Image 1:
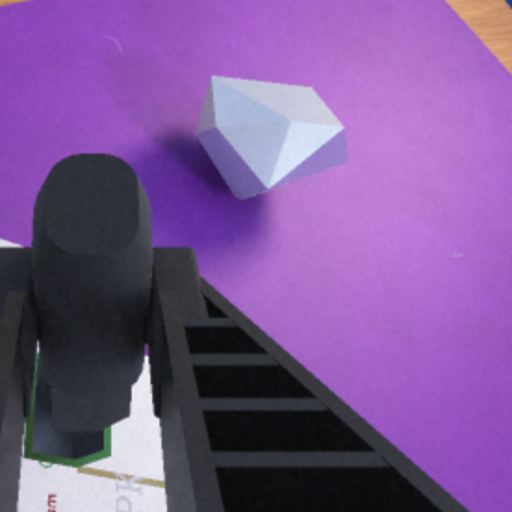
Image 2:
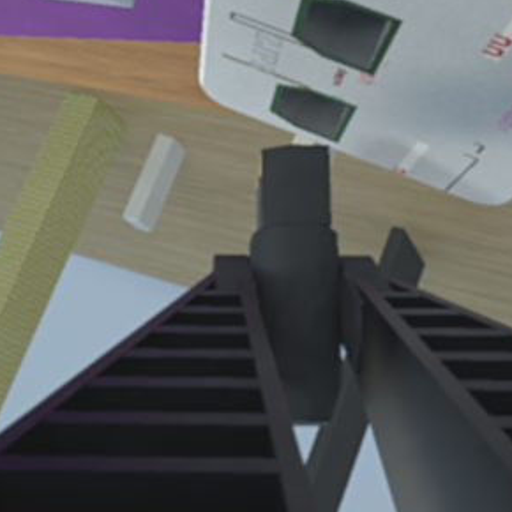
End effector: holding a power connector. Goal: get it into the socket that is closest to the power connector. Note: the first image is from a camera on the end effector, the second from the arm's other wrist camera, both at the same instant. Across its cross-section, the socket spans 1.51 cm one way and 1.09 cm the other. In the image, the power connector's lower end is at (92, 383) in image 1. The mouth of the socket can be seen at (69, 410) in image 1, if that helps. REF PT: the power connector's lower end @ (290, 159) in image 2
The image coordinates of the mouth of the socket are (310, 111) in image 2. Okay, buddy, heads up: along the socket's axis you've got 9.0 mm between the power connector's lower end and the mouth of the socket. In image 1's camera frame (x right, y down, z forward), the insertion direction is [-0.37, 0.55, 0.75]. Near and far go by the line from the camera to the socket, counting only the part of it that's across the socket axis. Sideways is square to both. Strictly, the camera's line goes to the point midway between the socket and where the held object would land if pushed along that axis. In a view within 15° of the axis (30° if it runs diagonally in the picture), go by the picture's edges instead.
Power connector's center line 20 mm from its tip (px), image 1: (92, 310)
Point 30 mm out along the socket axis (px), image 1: (152, 310)
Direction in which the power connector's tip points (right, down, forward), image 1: [0.00, 0.59, 0.81]
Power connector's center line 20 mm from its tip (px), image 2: (293, 279)
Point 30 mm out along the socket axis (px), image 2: (244, 276)
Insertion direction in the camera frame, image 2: [0.38, -0.90, 0.22]
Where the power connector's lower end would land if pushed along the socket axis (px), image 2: (309, 111)
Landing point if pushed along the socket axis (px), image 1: (69, 410)
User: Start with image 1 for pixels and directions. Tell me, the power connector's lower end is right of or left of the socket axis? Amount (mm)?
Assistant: 0 mm
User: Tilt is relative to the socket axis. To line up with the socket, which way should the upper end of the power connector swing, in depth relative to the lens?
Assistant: Away from the lens
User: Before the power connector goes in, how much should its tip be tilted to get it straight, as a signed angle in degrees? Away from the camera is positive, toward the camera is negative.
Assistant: -13°
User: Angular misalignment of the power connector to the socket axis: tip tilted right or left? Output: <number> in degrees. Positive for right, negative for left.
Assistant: 17
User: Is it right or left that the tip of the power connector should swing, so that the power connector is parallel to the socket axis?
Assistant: Left
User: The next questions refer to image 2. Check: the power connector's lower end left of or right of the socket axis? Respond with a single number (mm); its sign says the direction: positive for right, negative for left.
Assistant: 0
